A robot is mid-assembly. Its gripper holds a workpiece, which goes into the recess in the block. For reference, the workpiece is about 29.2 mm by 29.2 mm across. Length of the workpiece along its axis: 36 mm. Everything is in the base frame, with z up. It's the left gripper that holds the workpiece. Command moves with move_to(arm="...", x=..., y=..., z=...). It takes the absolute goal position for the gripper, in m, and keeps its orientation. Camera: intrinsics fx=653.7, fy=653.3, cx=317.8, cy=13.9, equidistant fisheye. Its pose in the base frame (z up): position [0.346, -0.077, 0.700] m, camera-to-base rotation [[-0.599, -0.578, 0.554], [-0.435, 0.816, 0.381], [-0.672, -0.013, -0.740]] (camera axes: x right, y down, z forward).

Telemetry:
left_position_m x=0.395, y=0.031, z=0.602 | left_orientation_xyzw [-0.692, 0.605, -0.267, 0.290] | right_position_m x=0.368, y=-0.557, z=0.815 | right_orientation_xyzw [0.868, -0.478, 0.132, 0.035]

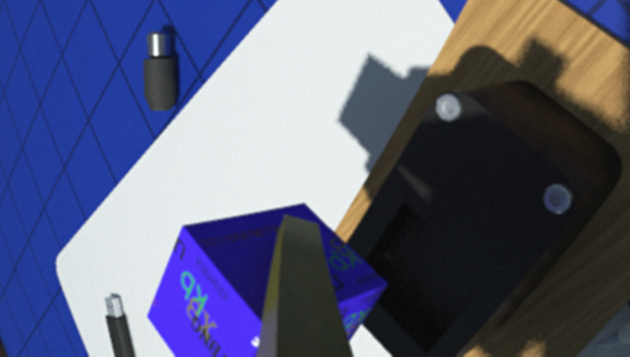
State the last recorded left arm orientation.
[-0.692, 0.605, -0.267, 0.290]
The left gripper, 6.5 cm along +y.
move_to(arm="left", x=0.395, y=0.096, z=0.602)
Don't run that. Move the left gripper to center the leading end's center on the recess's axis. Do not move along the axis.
move_to(arm="left", x=0.387, y=0.036, z=0.602)
